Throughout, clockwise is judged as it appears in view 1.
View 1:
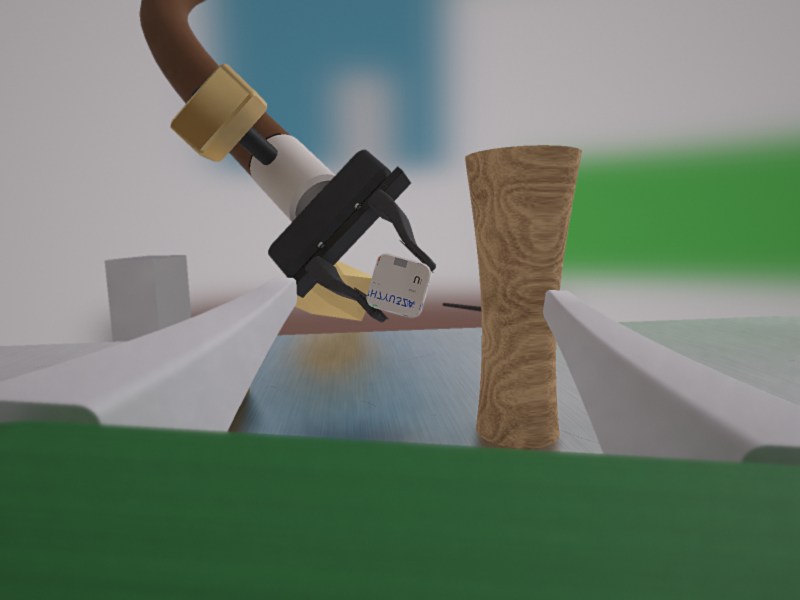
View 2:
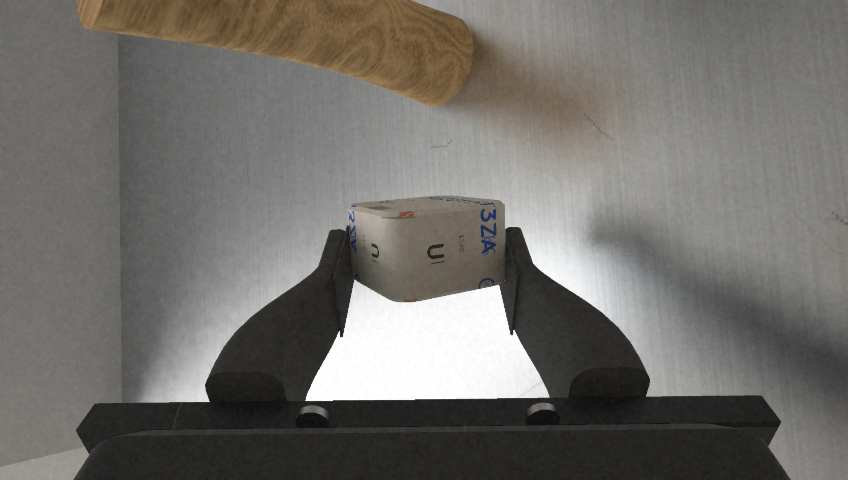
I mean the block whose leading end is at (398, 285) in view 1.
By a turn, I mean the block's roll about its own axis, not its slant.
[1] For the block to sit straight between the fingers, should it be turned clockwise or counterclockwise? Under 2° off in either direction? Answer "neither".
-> Clockwise
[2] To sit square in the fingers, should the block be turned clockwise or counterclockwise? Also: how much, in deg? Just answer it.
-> 28° clockwise
